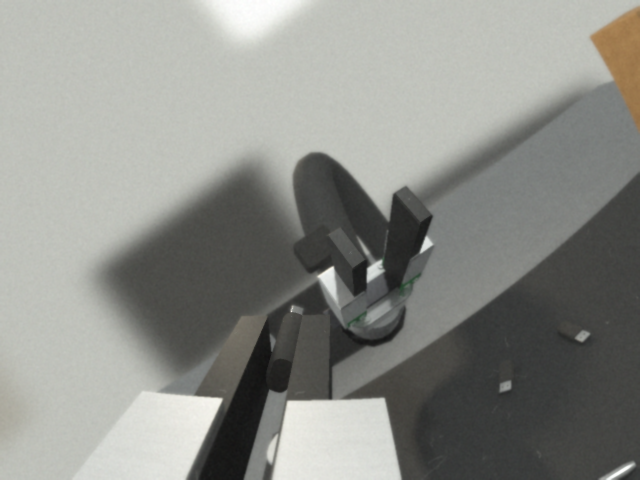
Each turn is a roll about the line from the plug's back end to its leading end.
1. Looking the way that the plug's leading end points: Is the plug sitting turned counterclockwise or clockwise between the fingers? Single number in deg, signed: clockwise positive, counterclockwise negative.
19.4

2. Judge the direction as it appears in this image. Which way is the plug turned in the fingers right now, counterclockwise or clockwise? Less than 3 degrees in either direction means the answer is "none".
Clockwise

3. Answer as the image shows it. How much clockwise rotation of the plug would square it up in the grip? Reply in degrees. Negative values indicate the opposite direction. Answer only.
-19.4

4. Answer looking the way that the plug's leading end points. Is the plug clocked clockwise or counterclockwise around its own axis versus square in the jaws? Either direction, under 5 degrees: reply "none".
Clockwise
